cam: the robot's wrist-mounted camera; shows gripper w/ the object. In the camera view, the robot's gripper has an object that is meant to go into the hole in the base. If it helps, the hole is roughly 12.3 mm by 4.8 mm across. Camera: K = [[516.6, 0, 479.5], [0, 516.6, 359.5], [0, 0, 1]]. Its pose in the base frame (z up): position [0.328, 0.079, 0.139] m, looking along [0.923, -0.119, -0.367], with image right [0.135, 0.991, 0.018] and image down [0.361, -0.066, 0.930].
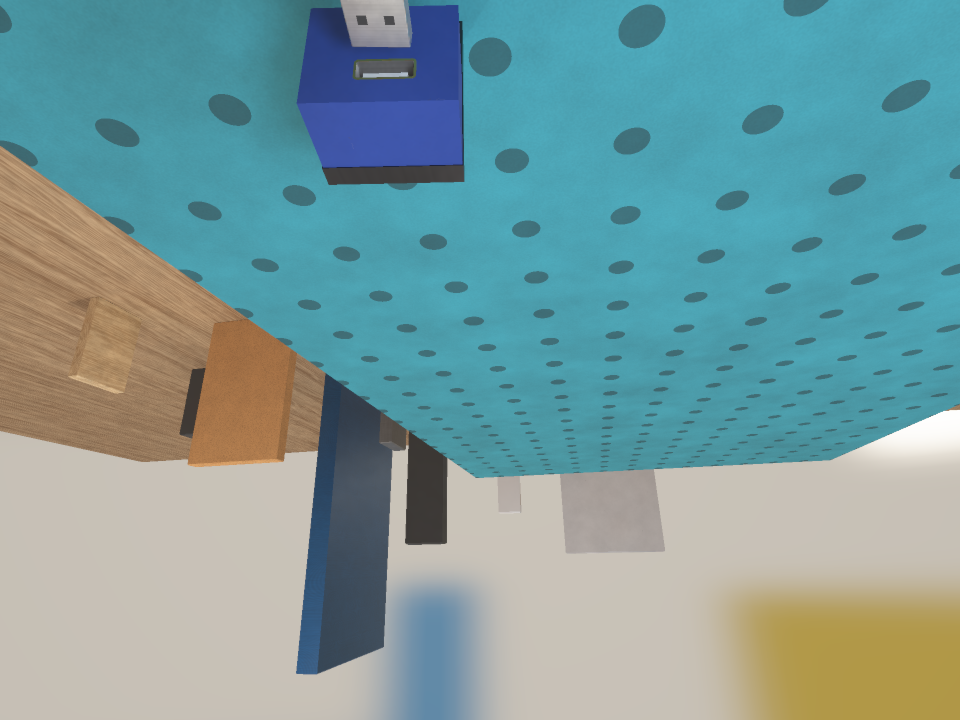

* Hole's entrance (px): [384, 69]
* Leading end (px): [382, 40]
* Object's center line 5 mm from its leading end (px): [377, 15]
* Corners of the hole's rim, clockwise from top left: [356, 61], [414, 60], [413, 76], [355, 77]
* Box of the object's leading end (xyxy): [351, 32, 412, 48]
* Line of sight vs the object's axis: 54°
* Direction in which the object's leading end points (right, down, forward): [0.01, 0.37, 0.93]
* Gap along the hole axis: 0.6 cm
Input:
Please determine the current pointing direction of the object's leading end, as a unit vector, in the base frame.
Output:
[0.99, -0.12, 0.00]
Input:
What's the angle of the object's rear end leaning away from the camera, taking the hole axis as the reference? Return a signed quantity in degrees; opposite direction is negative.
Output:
0
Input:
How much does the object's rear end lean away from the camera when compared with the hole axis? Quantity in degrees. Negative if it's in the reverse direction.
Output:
0
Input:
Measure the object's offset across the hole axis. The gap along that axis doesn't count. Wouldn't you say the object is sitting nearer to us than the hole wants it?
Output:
No
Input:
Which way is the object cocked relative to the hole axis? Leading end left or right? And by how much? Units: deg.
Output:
0°
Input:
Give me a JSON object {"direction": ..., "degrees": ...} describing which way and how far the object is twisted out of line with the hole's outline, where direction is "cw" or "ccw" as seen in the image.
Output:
{"direction": "cw", "degrees": 3}
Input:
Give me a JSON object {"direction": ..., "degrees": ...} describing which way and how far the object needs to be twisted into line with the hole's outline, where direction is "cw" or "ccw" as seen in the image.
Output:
{"direction": "ccw", "degrees": 3}
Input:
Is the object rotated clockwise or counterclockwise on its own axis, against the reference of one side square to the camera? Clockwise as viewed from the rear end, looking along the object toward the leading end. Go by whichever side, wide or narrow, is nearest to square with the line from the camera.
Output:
Clockwise
